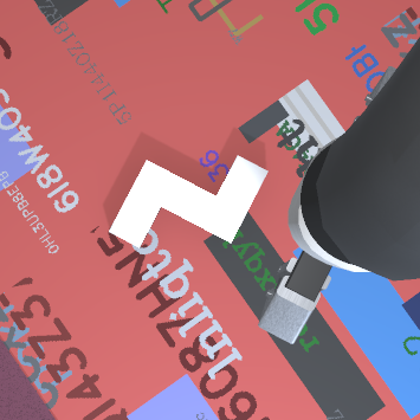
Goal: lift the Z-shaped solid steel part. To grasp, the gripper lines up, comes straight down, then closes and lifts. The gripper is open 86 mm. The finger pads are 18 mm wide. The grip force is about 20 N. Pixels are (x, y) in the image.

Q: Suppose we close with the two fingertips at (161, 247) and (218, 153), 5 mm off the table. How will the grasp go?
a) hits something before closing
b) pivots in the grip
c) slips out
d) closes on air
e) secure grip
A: e
